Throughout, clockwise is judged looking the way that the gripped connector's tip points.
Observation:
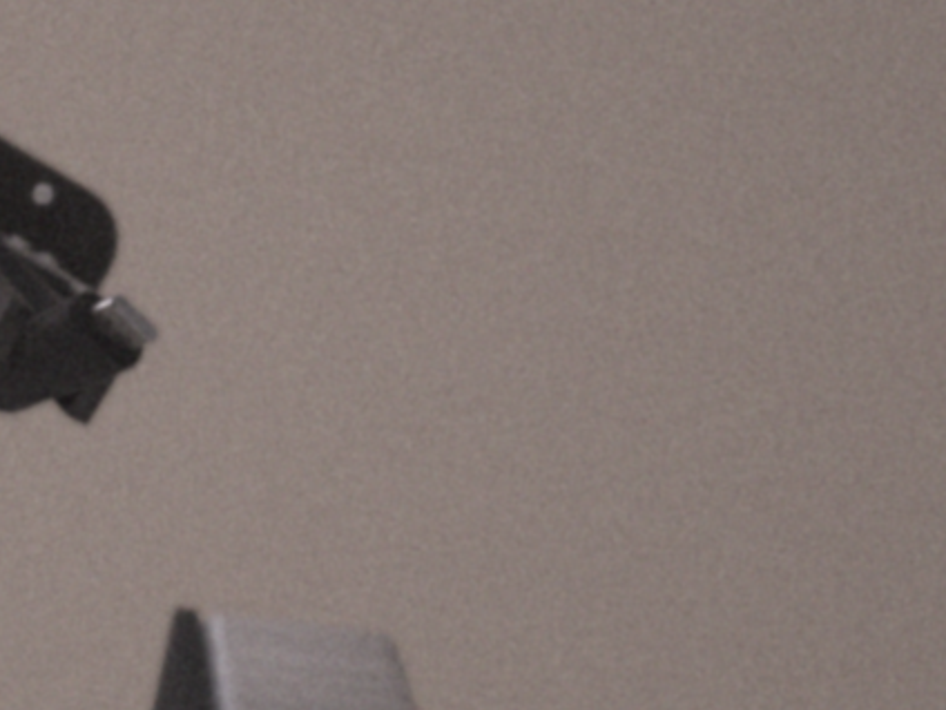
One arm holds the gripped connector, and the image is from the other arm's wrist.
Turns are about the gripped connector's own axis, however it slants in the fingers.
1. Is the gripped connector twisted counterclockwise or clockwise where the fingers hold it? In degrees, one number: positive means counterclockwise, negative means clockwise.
16

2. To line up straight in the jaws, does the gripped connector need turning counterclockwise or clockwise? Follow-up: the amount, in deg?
Clockwise, 16°
